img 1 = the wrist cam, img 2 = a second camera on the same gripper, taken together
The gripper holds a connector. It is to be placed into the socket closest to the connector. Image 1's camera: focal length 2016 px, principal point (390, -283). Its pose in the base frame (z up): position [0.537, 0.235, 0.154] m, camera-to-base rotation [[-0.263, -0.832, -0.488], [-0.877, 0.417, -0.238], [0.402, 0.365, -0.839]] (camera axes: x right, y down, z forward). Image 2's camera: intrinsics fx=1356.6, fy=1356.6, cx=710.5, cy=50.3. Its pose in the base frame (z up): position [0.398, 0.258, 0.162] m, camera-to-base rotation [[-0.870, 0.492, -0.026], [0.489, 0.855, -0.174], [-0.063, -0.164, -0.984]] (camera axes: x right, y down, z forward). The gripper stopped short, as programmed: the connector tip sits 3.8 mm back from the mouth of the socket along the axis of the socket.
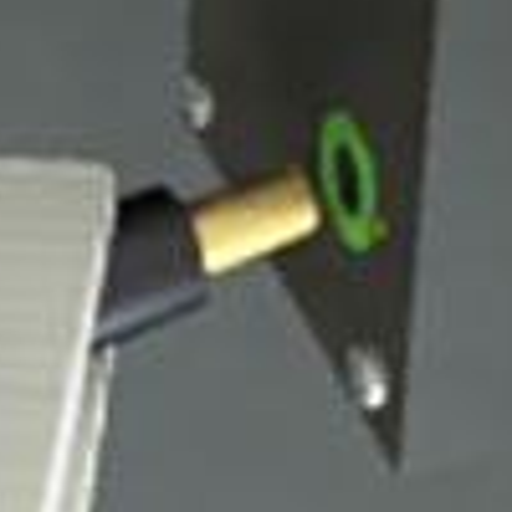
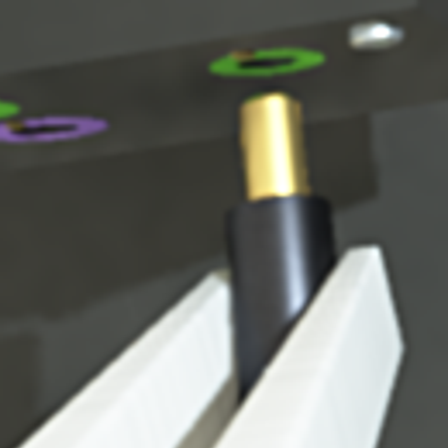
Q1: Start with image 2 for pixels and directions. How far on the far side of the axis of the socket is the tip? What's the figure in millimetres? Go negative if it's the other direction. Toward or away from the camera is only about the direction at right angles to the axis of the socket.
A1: -0.5
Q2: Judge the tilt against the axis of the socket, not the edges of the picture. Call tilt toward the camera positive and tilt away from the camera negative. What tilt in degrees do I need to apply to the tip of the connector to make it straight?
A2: +11°
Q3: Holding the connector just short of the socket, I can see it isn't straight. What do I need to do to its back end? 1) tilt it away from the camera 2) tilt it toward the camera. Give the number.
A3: 1
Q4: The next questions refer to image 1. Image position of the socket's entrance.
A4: (348, 180)
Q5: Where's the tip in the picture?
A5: (304, 193)
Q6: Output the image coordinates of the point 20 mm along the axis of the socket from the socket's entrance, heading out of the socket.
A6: (95, 231)
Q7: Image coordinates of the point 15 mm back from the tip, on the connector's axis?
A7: (128, 265)
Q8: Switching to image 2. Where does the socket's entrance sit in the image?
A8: (267, 62)
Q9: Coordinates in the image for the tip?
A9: (269, 100)
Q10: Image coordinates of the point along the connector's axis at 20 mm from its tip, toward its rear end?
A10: (287, 305)
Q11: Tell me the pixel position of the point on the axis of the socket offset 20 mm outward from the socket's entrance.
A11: (287, 270)
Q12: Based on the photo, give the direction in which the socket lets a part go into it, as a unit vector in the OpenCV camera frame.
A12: [-0.15, -0.97, 0.17]
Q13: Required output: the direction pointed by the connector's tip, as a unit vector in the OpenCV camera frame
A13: [-0.20, -0.91, 0.36]
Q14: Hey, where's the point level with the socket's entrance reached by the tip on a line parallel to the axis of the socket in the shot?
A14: (265, 61)
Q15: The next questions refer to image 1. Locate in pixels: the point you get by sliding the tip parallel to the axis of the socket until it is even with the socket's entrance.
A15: (350, 184)
